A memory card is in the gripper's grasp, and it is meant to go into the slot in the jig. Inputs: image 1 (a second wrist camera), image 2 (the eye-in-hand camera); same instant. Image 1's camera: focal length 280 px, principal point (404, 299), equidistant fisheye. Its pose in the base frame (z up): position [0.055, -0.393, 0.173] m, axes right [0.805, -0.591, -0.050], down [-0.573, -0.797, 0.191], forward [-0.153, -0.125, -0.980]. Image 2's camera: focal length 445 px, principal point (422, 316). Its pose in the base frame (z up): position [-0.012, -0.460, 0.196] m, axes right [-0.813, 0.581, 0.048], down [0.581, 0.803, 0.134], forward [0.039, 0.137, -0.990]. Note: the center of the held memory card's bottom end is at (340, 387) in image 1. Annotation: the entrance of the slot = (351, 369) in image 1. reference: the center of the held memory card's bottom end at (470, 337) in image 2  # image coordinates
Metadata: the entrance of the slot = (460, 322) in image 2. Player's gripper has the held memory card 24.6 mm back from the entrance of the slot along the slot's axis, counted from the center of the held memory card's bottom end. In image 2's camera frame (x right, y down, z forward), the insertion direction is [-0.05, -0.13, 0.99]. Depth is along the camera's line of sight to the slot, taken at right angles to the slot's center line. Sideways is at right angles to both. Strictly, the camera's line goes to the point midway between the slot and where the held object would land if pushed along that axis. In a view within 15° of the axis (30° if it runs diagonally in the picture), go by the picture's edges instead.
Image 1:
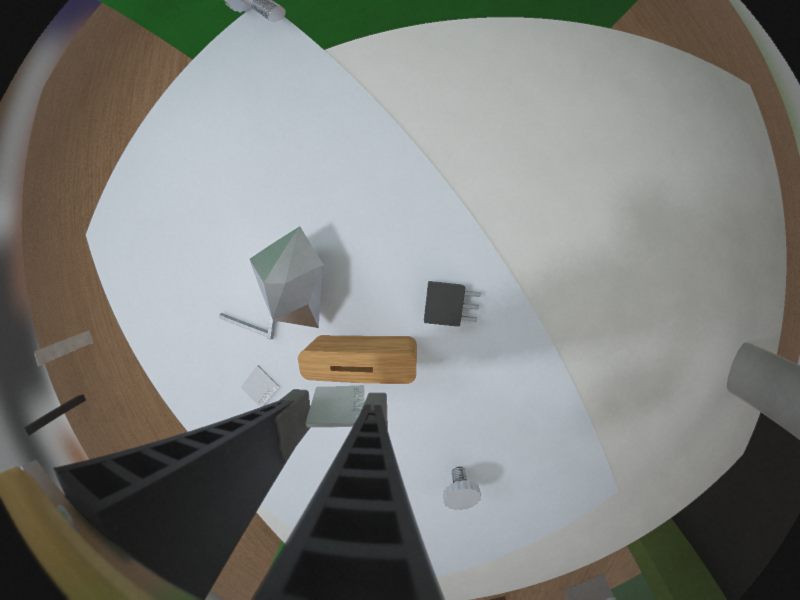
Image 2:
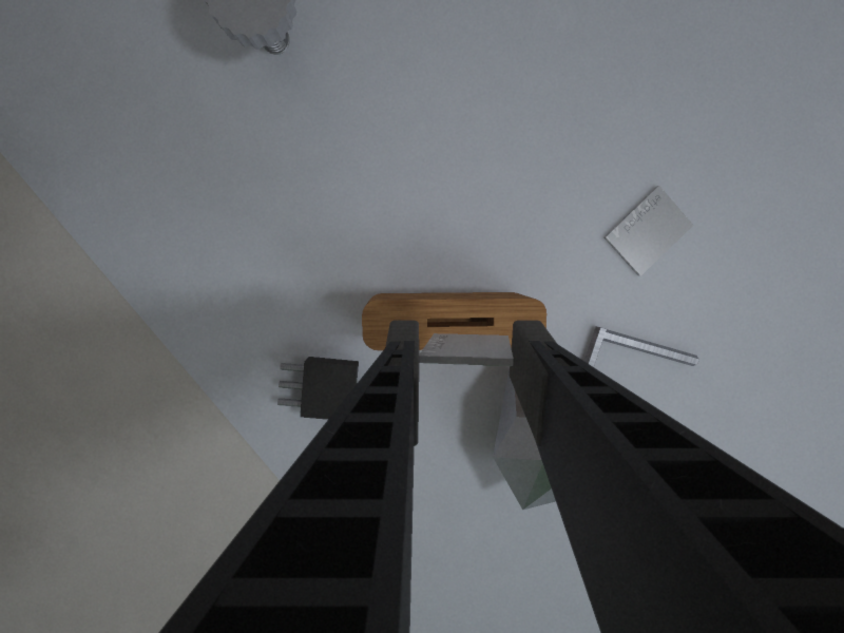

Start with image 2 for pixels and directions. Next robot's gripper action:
Tilt the memory card's rear end 11° to the right, pivoting on its leading end. Shift the memory card 1.3 mm toward the top of the picture. Then slide it straight in.
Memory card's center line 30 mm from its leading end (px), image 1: (335, 422)
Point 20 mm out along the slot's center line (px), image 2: (468, 331)
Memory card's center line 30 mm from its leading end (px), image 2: (465, 359)
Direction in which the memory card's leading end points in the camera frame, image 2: [0.15, -0.14, 0.98]
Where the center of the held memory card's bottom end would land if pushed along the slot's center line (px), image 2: (460, 325)
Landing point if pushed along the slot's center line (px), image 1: (351, 367)
